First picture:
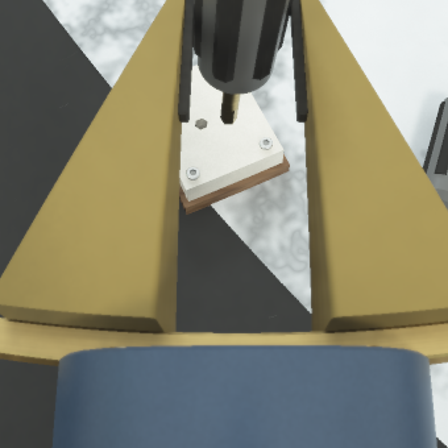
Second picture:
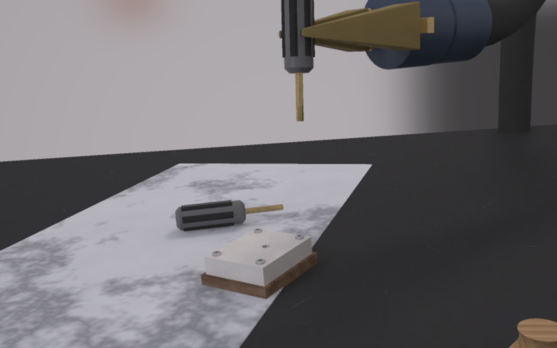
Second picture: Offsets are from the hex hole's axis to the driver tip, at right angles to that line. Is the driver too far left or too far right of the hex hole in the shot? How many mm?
Right, 27.6 mm

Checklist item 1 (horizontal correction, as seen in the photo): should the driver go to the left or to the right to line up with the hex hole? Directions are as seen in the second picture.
Left

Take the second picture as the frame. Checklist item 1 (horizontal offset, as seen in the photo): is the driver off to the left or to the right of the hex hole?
Right

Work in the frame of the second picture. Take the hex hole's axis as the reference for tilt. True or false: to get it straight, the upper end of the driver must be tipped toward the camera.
True

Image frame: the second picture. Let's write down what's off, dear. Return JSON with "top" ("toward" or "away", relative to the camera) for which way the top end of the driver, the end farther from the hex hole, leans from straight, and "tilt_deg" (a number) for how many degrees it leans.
{"top": "away", "tilt_deg": 7}

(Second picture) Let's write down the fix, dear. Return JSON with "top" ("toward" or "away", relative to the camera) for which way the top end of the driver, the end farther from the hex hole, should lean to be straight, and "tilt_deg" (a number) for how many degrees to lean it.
{"top": "toward", "tilt_deg": 7}

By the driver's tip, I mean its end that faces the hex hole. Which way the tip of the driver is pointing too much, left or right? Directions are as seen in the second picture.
It points too much to the left.

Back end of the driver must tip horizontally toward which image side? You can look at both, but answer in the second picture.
Left

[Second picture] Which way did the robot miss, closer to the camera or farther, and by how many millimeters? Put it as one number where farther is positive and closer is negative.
+33.4 mm
